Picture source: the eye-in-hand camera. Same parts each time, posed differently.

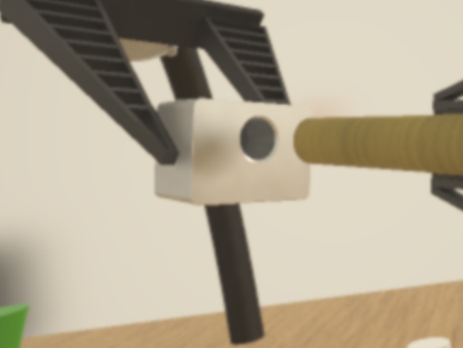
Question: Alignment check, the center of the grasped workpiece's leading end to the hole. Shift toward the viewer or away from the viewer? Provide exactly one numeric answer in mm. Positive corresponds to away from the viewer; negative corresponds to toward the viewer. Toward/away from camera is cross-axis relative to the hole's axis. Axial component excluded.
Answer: 0.0
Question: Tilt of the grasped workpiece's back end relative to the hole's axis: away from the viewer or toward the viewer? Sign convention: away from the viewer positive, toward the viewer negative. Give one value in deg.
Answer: 0
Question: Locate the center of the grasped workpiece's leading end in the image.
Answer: [311, 140]

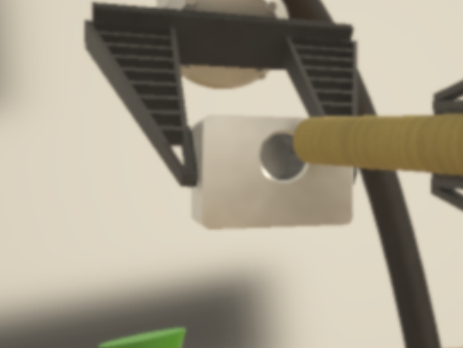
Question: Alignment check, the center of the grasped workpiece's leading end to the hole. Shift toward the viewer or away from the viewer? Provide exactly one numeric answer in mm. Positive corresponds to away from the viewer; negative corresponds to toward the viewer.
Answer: -7.3
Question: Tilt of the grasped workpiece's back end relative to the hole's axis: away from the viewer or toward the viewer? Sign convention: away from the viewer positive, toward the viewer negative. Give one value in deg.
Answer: 20
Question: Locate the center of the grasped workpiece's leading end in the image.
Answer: [311, 140]

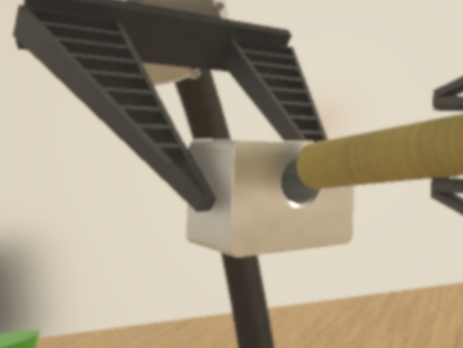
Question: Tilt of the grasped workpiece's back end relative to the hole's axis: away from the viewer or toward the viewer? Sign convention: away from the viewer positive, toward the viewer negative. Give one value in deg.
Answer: -3
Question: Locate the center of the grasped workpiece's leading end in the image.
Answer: [315, 165]

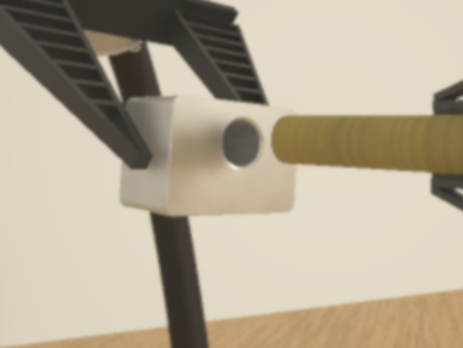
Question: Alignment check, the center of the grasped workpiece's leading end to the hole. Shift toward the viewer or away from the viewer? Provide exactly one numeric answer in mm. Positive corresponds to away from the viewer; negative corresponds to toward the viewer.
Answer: -3.9
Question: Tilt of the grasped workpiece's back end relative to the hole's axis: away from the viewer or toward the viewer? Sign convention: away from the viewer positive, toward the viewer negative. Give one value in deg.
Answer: 7
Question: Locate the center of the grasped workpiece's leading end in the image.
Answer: [287, 139]
